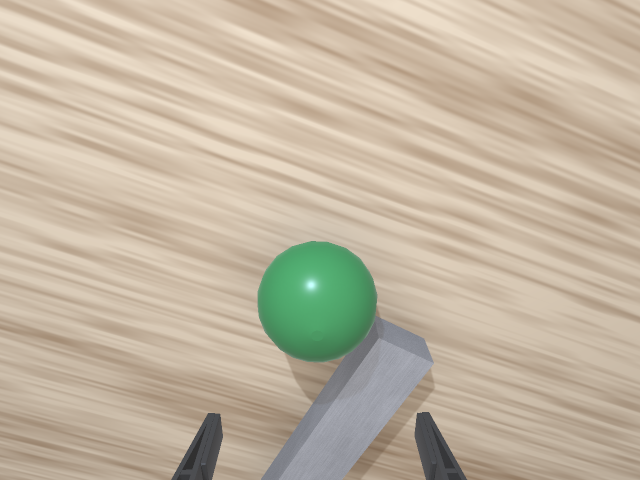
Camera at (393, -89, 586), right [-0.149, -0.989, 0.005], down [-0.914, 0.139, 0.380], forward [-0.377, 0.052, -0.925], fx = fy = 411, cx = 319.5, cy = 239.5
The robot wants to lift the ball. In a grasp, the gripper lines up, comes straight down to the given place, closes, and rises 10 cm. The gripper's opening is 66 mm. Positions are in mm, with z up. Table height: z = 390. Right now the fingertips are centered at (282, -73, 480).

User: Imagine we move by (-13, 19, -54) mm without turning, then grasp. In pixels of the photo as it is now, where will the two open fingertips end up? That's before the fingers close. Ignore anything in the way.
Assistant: (213, 359) and (352, 358)

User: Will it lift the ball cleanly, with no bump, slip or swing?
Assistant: No.

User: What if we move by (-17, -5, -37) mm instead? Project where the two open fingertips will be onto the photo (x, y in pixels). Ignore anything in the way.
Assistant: (260, 384) and (410, 383)
